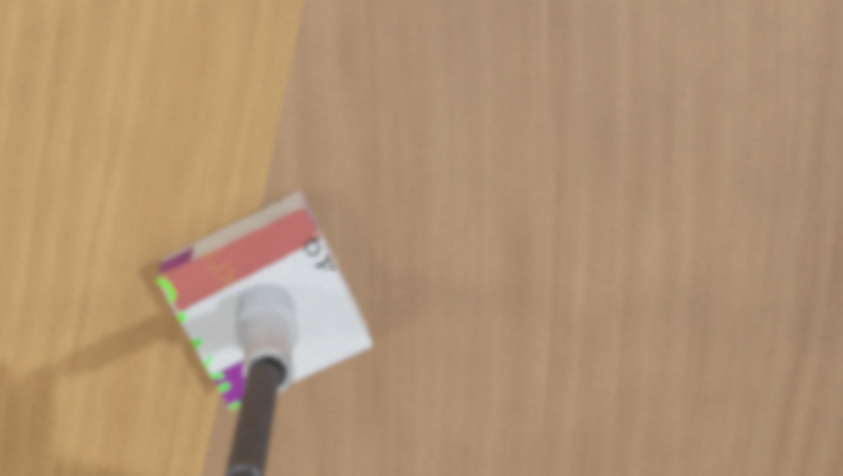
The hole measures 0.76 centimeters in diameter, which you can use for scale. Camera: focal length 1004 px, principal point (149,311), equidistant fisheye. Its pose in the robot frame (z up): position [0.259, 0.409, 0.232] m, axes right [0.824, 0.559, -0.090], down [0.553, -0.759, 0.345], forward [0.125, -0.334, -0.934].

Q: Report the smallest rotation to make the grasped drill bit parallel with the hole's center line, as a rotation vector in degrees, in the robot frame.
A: [-7, 2, 0]
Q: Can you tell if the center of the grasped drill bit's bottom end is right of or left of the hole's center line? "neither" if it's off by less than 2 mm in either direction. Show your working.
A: Leading end at (263,375), hole at (269,373)
Gap along the axis ≈ 2.9 mm
Pushed straight in, it lands at (263,370)
Its miss has a component of 5.9 px left
Scale that way ≈ 5.03 px/mm
Offset = 5.9 / 5.03 = 1.2 mm
=> neither
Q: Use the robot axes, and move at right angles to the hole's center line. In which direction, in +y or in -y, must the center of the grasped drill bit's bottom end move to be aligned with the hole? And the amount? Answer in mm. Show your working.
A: Move right ≈ 1.2 mm, along [0.78, 0.63, 0.00]
Move away from the camera ≈ 0.8 mm, along [0.63, -0.78, 0.00]
y: 1.2 × 0.63 + 0.8 × -0.78 = 0.1 mm
=> 0.1 mm +y
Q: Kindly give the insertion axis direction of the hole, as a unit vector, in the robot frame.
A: [0.00, 0.00, -1.00]
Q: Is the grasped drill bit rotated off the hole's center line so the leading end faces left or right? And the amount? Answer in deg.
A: 6° right
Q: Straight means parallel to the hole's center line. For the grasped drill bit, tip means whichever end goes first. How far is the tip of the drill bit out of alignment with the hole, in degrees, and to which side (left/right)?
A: 6 degrees, right
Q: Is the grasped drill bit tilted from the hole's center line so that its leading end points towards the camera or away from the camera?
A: towards
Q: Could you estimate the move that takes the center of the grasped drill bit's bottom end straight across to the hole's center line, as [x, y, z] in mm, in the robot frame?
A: [1.4, 0.1, 0.0]
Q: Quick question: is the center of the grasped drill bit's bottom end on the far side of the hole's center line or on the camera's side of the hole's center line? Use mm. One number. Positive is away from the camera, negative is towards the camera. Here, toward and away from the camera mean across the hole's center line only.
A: -0.8
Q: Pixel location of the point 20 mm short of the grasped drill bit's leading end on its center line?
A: (253,428)
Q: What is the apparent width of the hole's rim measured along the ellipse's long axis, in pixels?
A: 38
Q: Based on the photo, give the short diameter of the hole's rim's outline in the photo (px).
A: 35
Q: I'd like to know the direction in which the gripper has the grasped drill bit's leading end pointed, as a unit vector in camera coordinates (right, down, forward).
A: [0.19, -0.41, 0.89]
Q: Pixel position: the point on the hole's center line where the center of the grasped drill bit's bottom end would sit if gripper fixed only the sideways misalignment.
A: (269,379)
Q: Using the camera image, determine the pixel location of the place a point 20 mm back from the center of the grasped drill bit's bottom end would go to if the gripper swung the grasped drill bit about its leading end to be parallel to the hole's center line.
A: (264,421)
